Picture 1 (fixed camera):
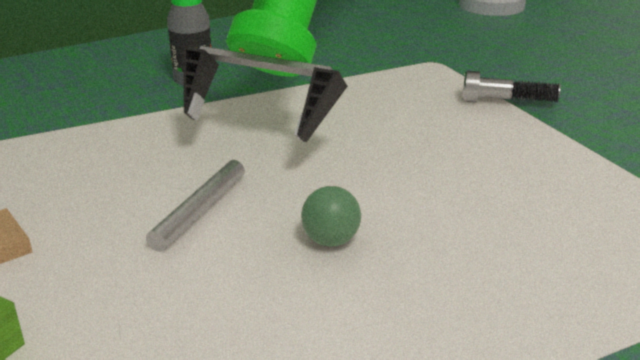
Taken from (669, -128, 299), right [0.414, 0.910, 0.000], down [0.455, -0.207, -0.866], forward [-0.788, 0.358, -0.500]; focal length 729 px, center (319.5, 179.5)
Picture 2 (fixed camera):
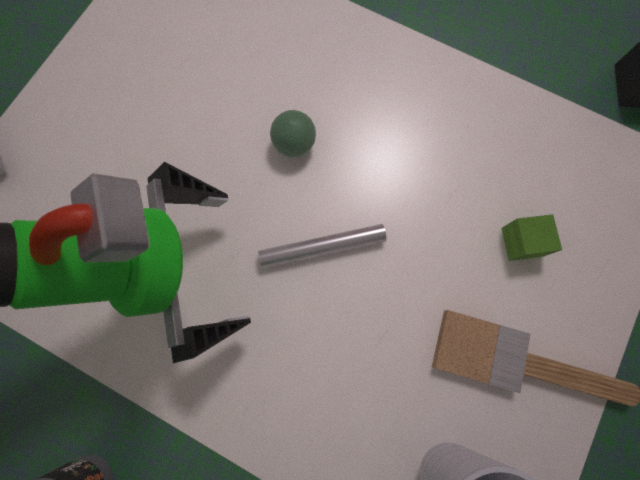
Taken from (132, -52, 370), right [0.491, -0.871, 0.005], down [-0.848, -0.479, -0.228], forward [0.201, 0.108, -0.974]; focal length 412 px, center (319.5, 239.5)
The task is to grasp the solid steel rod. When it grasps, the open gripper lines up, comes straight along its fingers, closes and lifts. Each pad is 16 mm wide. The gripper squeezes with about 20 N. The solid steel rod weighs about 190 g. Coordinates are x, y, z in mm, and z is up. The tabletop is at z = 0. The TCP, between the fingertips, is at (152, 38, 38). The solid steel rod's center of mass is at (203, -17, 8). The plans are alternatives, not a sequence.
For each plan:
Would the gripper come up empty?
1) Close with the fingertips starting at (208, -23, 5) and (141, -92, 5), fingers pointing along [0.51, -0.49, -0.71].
Yes.
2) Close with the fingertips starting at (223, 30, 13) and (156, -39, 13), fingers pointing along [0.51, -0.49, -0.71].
No.
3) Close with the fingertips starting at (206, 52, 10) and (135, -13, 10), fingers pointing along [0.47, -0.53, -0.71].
No.
